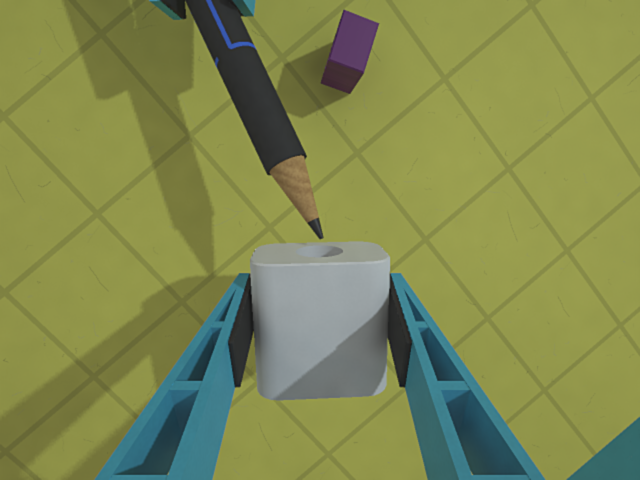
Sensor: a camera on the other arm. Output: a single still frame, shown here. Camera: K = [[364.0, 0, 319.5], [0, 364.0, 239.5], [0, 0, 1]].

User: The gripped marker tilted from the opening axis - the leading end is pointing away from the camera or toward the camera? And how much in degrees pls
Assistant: Toward, 15°

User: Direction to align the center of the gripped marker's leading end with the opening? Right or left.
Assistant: Left

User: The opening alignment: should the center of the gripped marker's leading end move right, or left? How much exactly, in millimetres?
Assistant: Left, 0.9 mm

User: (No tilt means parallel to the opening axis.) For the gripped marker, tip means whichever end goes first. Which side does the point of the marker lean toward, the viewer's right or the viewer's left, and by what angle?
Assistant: The viewer's right, 25°

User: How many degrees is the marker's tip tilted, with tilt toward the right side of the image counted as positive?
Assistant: 25°

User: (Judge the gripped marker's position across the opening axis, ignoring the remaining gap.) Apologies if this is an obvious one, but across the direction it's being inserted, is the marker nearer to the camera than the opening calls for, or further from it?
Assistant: further

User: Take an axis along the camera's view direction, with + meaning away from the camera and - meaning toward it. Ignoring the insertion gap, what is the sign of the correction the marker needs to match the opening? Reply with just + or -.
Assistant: -

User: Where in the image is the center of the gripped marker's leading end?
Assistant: (321, 238)

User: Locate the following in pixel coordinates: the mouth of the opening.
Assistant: (319, 251)

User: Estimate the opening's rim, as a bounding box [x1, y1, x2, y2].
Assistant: [295, 245, 343, 257]

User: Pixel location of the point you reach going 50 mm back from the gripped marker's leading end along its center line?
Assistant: (259, 108)

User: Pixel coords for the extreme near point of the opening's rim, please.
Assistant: (319, 257)

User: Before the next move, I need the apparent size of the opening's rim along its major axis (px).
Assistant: 48 px

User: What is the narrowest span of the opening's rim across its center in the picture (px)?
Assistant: 12 px

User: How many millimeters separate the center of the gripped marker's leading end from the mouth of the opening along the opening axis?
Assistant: 3.1 mm

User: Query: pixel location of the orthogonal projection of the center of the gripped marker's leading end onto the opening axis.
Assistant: (319, 241)

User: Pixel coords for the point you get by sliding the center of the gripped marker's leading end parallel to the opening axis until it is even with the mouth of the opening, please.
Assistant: (321, 247)

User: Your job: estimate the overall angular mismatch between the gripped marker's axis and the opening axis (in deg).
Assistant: 28°
